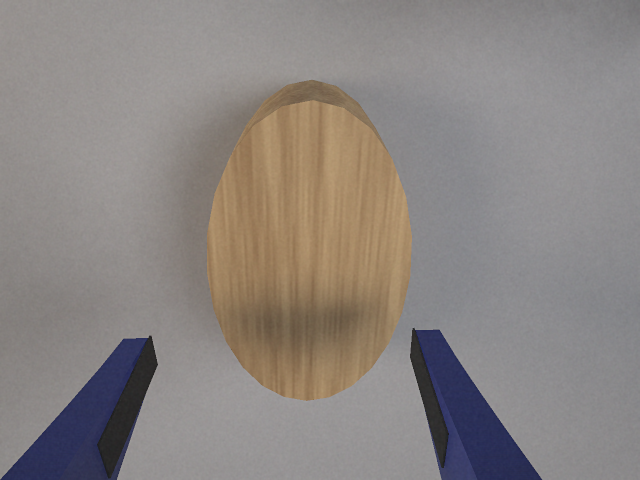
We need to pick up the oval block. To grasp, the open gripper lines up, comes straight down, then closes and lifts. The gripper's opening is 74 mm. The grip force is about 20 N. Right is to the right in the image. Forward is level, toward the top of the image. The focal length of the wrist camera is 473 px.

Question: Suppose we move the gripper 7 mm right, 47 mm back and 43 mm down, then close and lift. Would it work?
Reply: No

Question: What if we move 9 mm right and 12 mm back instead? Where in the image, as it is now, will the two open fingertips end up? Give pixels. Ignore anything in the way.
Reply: [191, 380] and [437, 372]

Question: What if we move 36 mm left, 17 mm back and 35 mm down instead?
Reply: [92, 324] and [292, 319]

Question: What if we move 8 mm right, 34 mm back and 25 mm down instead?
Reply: [211, 378] and [411, 372]
